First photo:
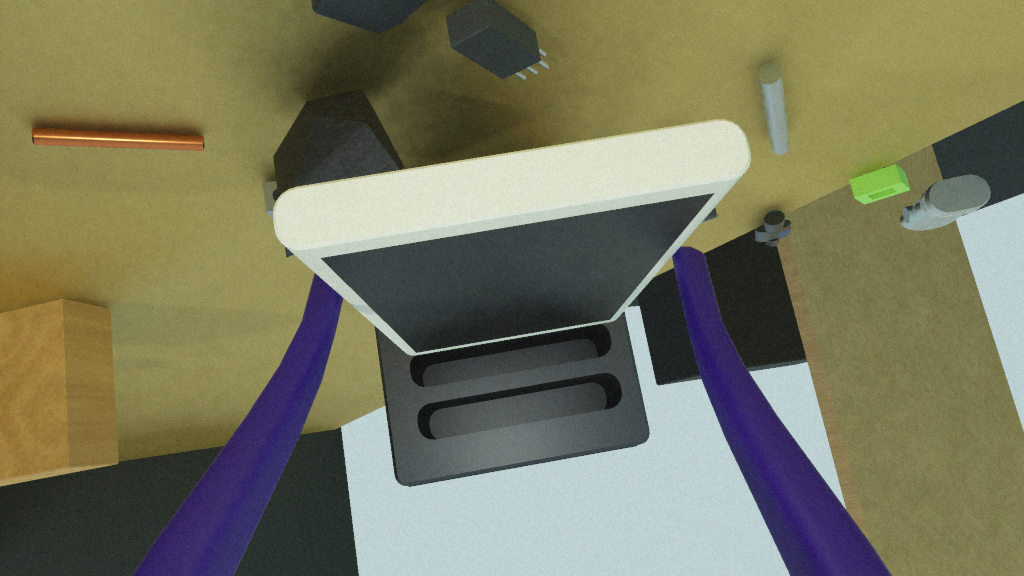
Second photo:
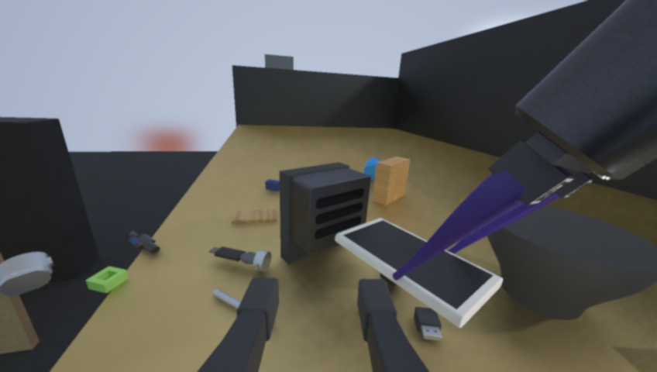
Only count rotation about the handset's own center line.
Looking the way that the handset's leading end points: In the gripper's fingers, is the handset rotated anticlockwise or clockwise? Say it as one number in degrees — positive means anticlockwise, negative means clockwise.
10
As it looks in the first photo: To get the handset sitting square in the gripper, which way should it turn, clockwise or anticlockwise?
clockwise
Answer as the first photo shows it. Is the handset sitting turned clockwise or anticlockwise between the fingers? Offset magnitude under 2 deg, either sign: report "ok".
anticlockwise
